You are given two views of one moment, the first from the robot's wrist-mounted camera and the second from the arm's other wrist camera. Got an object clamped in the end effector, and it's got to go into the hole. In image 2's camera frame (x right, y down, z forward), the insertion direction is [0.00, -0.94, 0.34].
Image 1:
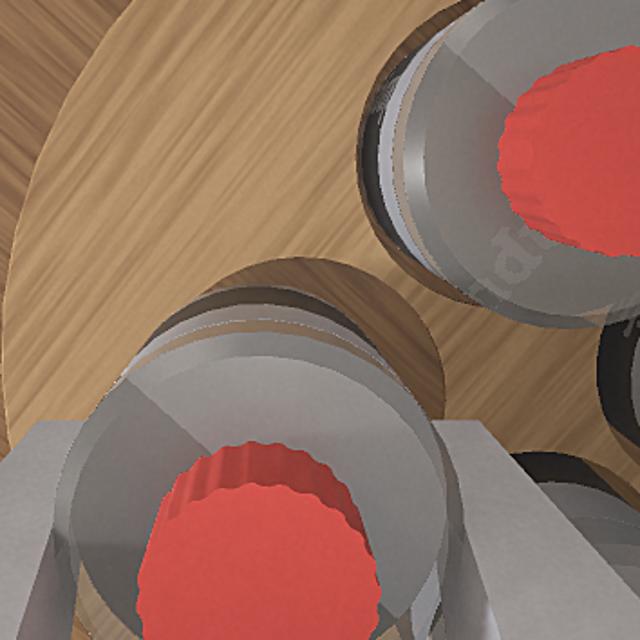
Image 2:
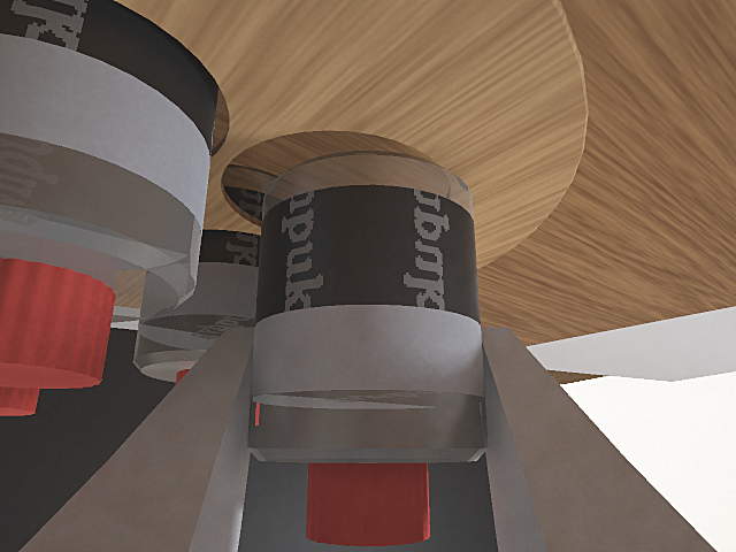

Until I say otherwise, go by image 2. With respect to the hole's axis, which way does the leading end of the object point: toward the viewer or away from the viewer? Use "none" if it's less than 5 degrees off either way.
none
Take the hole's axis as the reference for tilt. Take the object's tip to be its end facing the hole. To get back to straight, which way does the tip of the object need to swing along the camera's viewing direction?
Away from the camera
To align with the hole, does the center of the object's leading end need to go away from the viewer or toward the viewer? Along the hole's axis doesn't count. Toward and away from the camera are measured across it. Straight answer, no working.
away
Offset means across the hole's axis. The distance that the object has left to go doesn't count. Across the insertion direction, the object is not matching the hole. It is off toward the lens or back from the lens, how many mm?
Toward the lens, 1.5 mm.
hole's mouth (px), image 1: (299, 403)
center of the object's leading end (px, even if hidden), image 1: (258, 413)
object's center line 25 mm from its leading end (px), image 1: (258, 462)
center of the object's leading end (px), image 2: (367, 198)
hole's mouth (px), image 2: (336, 197)
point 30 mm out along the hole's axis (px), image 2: (333, 340)
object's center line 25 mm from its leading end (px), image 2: (367, 319)
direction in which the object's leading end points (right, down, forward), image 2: [0.00, -0.95, 0.30]
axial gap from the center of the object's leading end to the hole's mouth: 0.0010 m
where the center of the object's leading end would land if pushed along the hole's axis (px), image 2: (367, 194)
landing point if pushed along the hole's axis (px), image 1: (258, 411)
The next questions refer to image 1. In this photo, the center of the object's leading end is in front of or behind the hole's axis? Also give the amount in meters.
0.0008 m behind
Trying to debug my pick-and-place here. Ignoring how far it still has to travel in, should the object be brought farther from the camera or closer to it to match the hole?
Closer
